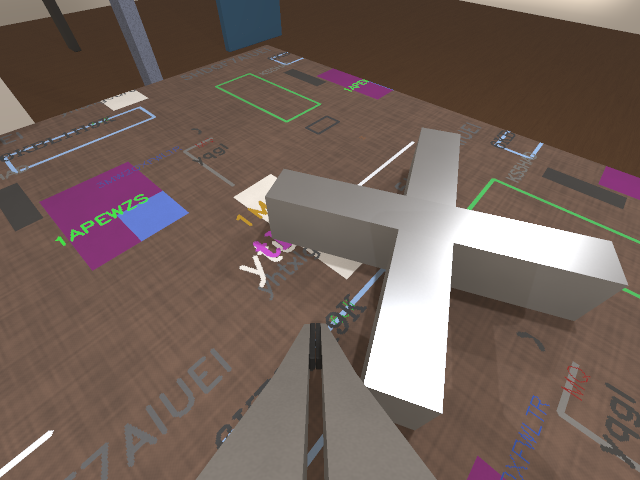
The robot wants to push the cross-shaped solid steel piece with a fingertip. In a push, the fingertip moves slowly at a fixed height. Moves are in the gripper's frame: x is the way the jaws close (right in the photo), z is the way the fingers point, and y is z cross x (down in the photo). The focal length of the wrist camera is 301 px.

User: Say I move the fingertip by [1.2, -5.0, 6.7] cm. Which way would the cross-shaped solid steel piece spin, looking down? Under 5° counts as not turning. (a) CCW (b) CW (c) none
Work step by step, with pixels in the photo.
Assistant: The push goes from [315, 327] to [334, 205].
In the photo, it goes mostly up.
The center of mass is at [419, 239]. Projected to the push's height, it's at [413, 252].
The push's line passes left of the center of mass.
Pushing up, left of the center of mass, turns it clockwise.
Answer: b

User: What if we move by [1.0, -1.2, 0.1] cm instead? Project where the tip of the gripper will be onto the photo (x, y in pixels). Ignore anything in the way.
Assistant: [337, 302]

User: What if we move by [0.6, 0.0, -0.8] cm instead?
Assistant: [329, 336]

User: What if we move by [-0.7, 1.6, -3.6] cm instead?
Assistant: [297, 418]
